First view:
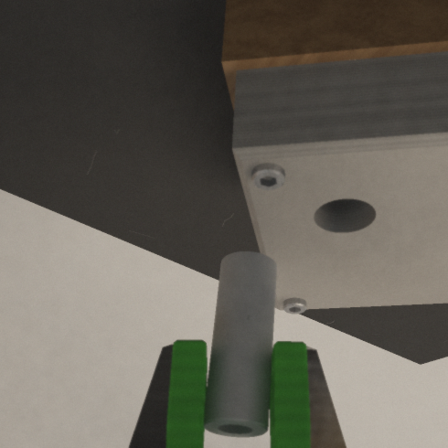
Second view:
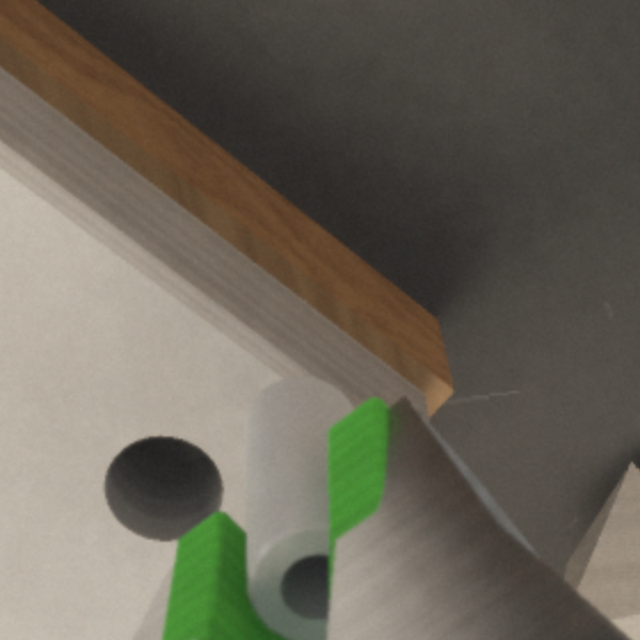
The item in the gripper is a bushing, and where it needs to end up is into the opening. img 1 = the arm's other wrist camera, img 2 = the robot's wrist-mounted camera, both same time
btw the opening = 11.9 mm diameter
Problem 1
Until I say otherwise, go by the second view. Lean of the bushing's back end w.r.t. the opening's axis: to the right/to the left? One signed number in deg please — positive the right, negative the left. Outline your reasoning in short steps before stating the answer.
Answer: Tip at (300, 429)
20 mm back along its center line: (311, 533)
If it were straight, that would be at (302, 539)
The difference has a component of 9.1 px to the right
At about 12.88 px/mm, that's 9.1 / 12.88 = 0.7 mm
Its back end leans asin(0.7 / 20) = 2° that way, so its tip points to the left
Answer: 2
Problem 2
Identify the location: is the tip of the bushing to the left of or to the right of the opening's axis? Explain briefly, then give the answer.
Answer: Tip at (300, 429), opening at (163, 489)
Gap along the axis ≈ 11.3 mm
Pushed straight in, it lands at (300, 379)
Its miss has a component of 126.4 px to the right
Scale that way ≈ 10.24 px/mm
Offset = 126.4 / 10.24 = 12.3 mm
Answer: Right
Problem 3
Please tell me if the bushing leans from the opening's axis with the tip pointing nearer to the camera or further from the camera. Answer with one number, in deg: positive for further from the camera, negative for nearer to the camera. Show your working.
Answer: If it were straight, the bushing would be seen about 25° from end-on
It's seen about 24° from end-on
Its back end leans 25 - 24 = 1° nearer to the camera, so its tip points further from the camera
Answer: 1
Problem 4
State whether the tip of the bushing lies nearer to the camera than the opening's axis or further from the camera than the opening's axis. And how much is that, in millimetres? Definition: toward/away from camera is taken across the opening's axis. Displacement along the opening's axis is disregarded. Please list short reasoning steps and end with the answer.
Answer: The second view: tip at (300, 429), opening at (163, 489)
The first view: tip at (248, 265), opening at (344, 216)
Let g be the gap along the axis, d the offset away from the second view's camera, and s the offset to the right in the second view
s ≈ 12.3 mm
In the second view it looks -7.3 mm out along the axis: 0.47 g + 0.88 d - 0.08 s = -7.3
In the first view it looks 7.6 mm out along the axis: 0.84 g - 0.29 d - 0.46 s = 7.6
Solving: g = 11.2 mm, d = -13.2 mm
Answer: 13.2 mm nearer
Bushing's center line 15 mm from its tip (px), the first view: (242, 345)
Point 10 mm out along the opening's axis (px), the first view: (348, 262)
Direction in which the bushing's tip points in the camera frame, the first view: [0.06, -0.81, 0.58]
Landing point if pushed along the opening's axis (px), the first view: (250, 213)
